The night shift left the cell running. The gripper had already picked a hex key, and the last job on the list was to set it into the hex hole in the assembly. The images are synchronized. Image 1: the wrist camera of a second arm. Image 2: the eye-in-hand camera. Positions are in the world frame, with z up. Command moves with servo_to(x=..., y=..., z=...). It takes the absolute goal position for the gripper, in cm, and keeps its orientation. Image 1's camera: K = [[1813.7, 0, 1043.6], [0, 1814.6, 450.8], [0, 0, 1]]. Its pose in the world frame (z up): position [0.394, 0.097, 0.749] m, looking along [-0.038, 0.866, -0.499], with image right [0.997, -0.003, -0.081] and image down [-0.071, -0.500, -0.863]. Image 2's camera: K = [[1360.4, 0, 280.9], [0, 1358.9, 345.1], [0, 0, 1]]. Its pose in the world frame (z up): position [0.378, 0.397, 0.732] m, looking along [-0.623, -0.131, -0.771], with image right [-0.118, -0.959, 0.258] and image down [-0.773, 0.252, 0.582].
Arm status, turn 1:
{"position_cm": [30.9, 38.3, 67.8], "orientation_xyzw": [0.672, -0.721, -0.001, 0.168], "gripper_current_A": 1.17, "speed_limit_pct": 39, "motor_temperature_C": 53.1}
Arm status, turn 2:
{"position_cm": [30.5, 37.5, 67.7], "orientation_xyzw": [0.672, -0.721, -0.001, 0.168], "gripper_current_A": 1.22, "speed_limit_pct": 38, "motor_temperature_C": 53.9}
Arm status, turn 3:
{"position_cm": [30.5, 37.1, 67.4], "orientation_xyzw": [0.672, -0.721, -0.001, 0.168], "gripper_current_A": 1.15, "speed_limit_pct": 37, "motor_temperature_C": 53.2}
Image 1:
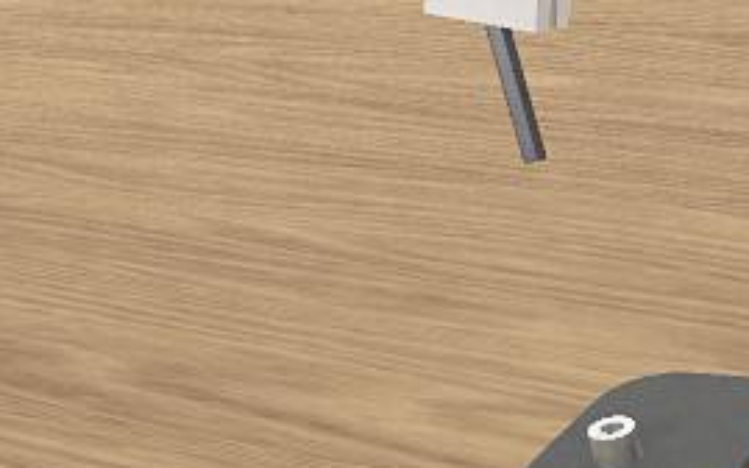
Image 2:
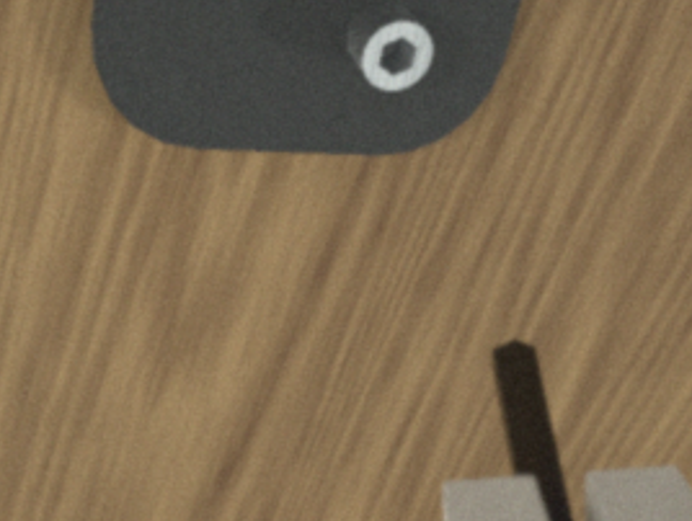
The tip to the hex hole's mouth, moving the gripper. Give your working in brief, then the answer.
Now at [30.5, 37.1, 67.4]
Move by [0.4, -0.6, -4.5]
x: 30.5 + 0.4 = 30.9
y: 37.1 - 0.6 = 36.5
z: 67.4 - 4.5 = 62.9
Final answer: servo_to(x=30.9, y=36.5, z=62.9)

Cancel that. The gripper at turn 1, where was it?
[30.9, 38.3, 67.8]

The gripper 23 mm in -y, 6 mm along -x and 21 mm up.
servo_to(x=29.9, y=34.8, z=69.5)
